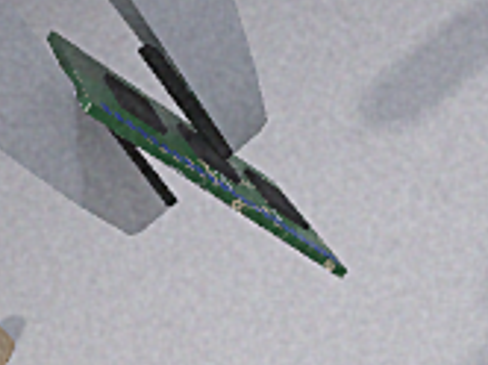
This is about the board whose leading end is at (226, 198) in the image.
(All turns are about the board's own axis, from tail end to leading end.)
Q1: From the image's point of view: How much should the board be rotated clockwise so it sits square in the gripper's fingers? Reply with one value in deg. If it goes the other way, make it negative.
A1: 18
